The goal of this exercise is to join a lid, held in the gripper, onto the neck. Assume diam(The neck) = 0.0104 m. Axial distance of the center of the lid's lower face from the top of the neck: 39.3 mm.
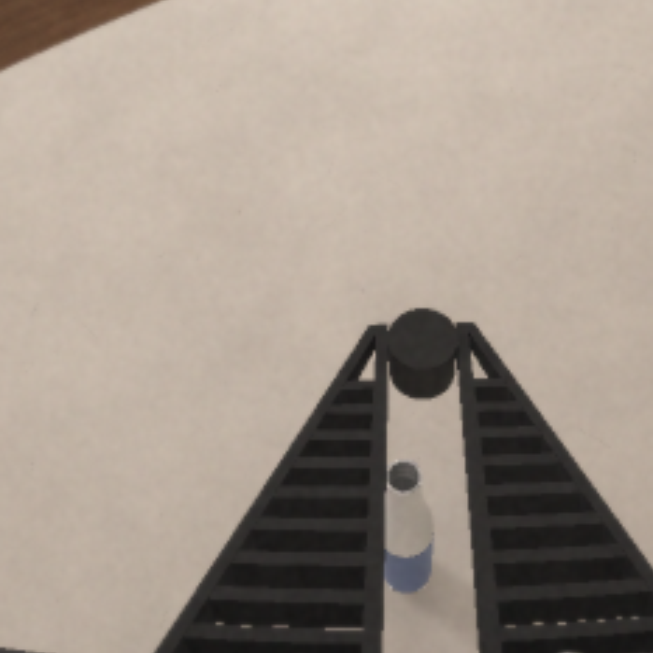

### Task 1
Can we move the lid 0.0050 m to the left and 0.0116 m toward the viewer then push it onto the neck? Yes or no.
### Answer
Yes. It's already straight, so go ahead.
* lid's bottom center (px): [422, 371]
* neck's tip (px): [403, 476]
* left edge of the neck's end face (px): [384, 476]
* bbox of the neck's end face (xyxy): [384, 458, 422, 494]
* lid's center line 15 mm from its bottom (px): [422, 338]
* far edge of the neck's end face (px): [403, 458]
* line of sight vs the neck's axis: 21 degrees
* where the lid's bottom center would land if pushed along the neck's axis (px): [421, 437]
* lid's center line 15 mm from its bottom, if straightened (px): [422, 338]
